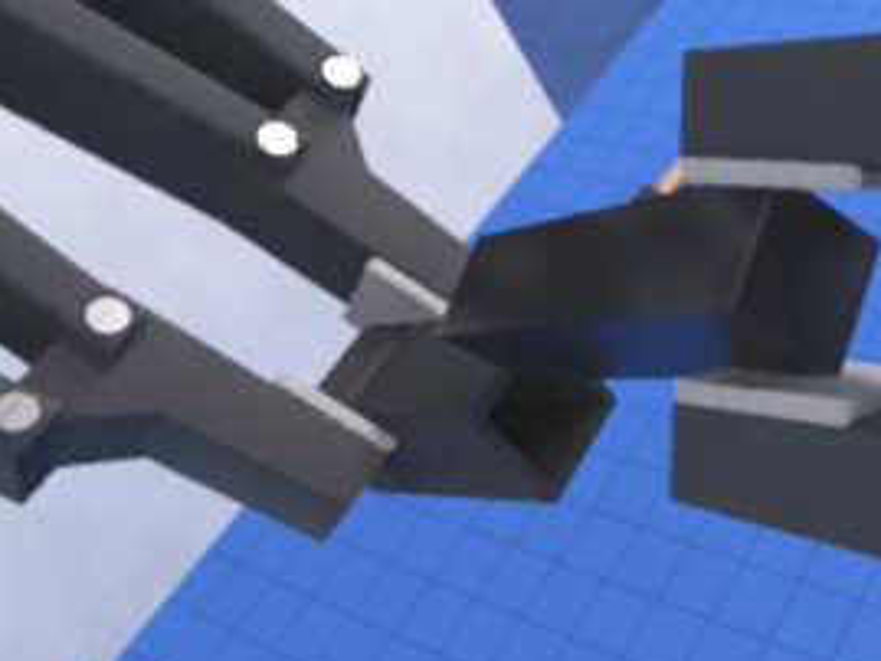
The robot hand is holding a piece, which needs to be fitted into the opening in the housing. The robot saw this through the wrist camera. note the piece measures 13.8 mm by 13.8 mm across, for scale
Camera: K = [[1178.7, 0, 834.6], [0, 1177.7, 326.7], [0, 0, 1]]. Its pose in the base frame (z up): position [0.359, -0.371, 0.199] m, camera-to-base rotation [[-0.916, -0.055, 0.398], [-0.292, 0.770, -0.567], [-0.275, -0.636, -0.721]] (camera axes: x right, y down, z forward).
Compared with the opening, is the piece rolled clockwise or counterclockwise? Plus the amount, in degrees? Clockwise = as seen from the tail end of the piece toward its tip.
16.4° counterclockwise
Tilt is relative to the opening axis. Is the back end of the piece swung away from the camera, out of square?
No
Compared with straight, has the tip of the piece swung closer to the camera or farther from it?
farther
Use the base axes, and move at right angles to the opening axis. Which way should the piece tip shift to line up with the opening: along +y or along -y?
+y
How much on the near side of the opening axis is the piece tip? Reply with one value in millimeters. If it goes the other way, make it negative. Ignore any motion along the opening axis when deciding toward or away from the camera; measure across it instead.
9.3
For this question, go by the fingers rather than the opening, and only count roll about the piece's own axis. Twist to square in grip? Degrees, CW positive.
-28.3°
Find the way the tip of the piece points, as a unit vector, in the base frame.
[0.90, -0.20, -0.38]
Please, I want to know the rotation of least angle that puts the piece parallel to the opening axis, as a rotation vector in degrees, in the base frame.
[1, -12, 9]
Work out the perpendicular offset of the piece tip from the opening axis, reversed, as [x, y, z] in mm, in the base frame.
[-2.8, 4.3, -15.3]
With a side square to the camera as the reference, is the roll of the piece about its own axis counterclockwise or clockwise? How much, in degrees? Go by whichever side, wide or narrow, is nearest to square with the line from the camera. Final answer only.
32.0° clockwise
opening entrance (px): (548, 409)
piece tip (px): (503, 309)
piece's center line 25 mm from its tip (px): (605, 297)
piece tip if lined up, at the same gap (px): (560, 409)
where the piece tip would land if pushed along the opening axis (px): (490, 310)
